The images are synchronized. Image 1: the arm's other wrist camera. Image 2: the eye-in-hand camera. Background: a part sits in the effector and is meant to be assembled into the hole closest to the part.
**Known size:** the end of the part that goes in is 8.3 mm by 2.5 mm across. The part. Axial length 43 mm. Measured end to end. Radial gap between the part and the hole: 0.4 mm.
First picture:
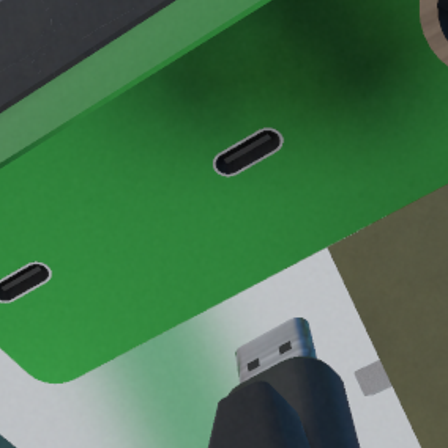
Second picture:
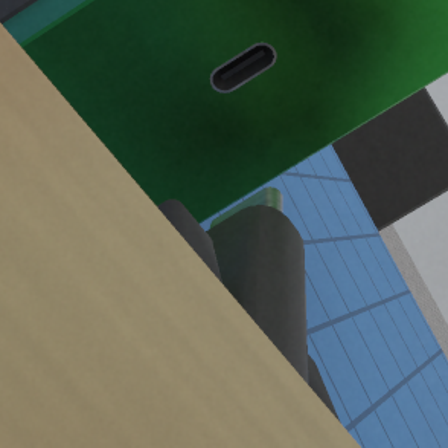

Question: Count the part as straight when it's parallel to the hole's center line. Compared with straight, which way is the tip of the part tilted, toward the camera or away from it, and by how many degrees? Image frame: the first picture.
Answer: Toward the camera, 4°

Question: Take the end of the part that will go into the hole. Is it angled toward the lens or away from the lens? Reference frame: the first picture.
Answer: Toward the lens

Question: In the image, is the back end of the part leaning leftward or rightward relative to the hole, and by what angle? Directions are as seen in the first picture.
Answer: Rightward, 4°

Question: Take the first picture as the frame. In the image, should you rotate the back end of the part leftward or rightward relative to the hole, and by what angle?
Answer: Leftward, 4°

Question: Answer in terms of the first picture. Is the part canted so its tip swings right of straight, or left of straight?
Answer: Left
